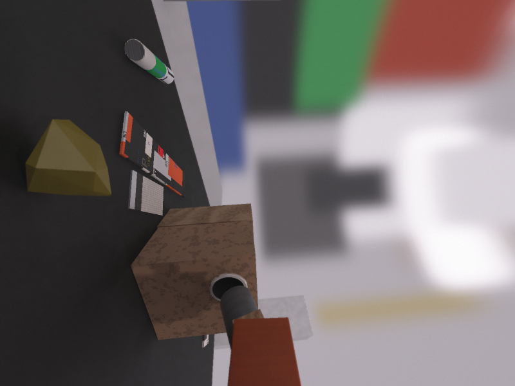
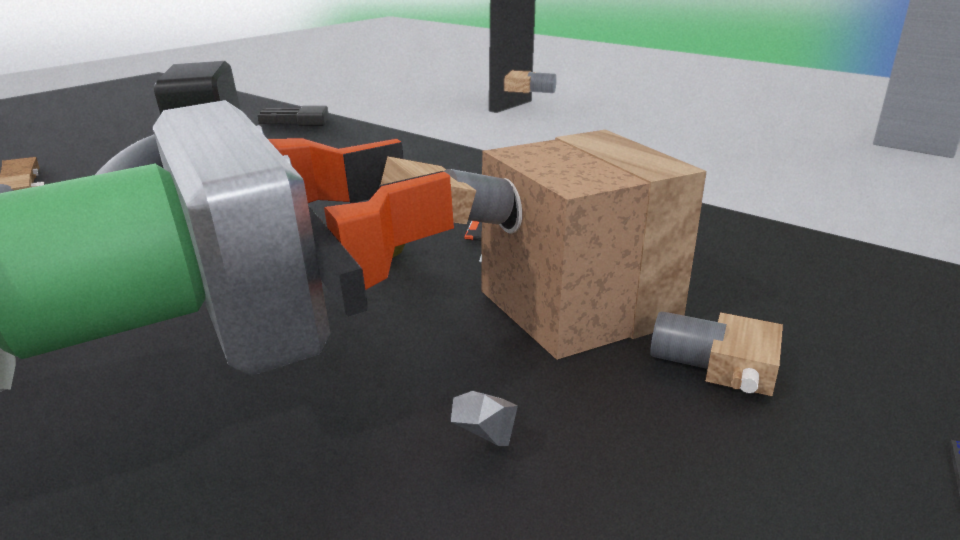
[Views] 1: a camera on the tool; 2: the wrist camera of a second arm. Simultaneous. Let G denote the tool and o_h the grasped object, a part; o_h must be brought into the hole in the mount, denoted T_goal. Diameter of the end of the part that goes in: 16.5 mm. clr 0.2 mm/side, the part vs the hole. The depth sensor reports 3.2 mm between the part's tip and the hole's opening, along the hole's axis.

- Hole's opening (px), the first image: (228, 289)
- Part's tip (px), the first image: (235, 298)
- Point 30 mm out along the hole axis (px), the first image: (223, 356)
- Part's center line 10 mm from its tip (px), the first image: (241, 315)
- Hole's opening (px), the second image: (505, 206)
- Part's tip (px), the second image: (501, 201)
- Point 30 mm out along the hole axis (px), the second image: (430, 221)
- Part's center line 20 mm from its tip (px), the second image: (453, 194)
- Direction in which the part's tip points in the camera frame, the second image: [0.85, 0.08, 0.53]
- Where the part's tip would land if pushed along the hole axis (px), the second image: (509, 200)
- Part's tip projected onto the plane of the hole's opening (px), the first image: (235, 292)

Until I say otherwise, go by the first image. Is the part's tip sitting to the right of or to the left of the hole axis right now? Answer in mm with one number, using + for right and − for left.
+3.7

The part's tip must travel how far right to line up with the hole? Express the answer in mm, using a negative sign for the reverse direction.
-3.7

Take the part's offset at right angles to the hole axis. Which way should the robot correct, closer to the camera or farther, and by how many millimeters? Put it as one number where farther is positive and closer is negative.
-2.4 mm

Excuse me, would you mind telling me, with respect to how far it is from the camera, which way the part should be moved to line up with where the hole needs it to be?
Nearer the camera

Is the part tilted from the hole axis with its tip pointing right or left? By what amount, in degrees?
Left, 18°

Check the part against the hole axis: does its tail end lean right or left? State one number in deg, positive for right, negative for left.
+18

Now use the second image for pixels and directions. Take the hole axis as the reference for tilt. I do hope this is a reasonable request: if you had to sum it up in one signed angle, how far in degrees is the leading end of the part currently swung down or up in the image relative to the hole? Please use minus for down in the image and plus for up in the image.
-16°

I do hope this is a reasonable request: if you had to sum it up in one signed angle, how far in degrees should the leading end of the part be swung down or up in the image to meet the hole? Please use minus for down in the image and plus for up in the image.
+16°
